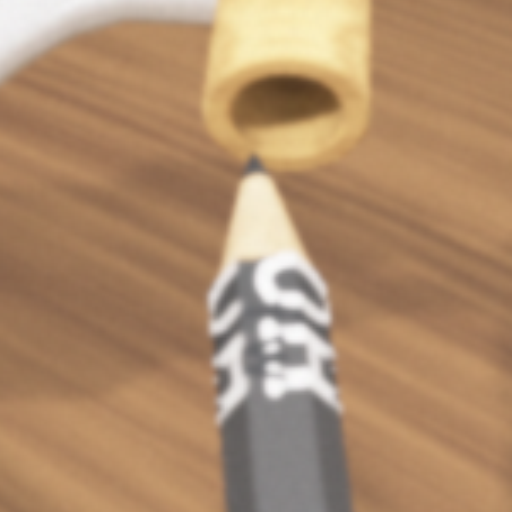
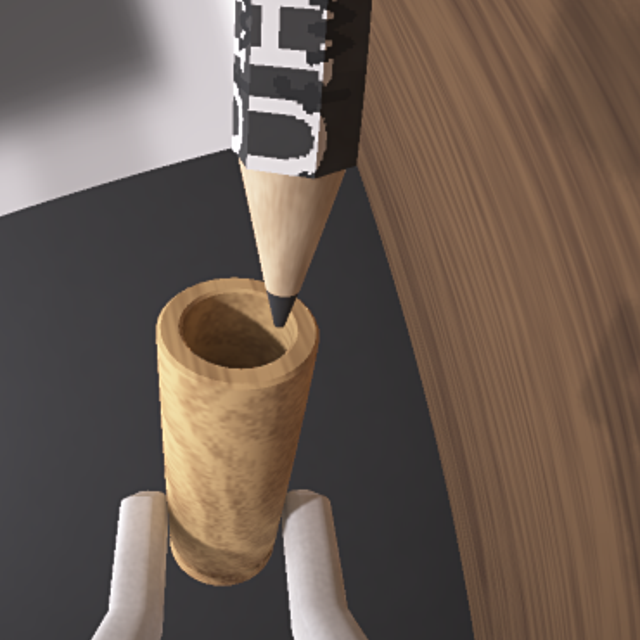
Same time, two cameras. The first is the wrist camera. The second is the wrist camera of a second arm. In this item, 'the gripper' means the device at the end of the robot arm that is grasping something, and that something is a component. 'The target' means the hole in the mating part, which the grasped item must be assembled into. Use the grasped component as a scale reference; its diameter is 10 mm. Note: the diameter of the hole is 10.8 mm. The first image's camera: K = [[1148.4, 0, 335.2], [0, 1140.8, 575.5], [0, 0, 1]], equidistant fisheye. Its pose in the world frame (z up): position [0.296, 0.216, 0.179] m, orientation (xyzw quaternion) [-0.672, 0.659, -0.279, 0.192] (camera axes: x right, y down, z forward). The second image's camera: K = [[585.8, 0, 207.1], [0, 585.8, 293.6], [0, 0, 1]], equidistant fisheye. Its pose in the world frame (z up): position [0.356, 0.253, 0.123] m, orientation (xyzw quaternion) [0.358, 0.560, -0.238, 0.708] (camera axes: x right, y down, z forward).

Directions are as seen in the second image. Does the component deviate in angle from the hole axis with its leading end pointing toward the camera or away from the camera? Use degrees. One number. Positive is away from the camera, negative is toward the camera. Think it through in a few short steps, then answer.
If it were straight, the component would be seen about 48° from end-on
It's seen about 55° from end-on
Its rear end leans 55 - 48 = 7° away from the camera, so its leading end points toward the camera
Answer: -7
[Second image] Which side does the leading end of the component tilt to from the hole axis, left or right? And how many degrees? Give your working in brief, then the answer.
Leading end at (279, 324)
20 mm back along its center line: (296, 105)
If it were straight, that would be at (303, 115)
The difference has a component of 6.6 px left
At about 13.65 px/mm, that's 6.6 / 13.65 = 0.5 mm
Its rear end leans asin(0.5 / 20) = 1° that way, so its leading end points right
Answer: right, 1°
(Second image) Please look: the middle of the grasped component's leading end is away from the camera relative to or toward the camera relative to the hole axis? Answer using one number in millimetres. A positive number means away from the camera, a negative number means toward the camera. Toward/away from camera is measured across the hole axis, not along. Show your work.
The second image: leading end at (279, 324), hole at (238, 325)
The first image: leading end at (254, 156), hole at (286, 117)
Let g be the gap along the axis, d the offset away from the second image's camera, and s the offset to the right in the second image
s ≈ 3.8 mm
In the second image it looks 0.3 mm out along the axis: 0.74 g + 0.67 d - 0.03 s = 0.3
In the first image it looks -2.9 mm across the axis (right is positive): 0.97 d - 0.25 s = -2.9
Solving: g = 2.4 mm, d = -2.0 mm
Answer: -2.0
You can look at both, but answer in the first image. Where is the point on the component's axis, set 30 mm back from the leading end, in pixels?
(280, 423)
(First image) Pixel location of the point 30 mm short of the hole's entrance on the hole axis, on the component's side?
(273, 379)
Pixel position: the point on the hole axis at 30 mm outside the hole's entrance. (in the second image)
(257, 2)
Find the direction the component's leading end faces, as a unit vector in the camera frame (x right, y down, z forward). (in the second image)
[-0.01, 0.85, 0.53]
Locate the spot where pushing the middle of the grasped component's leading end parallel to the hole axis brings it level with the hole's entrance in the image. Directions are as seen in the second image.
(276, 343)
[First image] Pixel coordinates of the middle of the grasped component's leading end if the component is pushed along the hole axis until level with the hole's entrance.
(255, 139)
